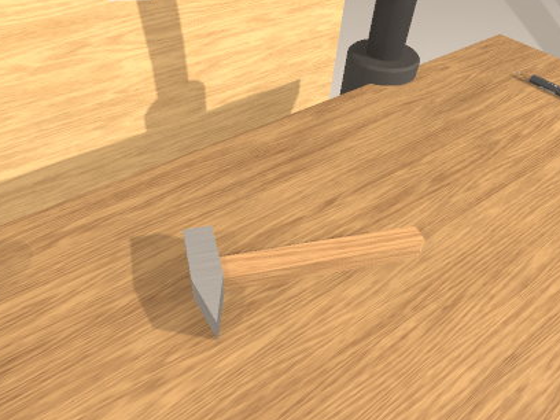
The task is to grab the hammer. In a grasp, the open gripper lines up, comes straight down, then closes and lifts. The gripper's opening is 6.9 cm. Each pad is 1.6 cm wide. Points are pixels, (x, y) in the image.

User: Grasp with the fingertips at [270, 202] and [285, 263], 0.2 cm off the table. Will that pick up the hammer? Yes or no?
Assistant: No
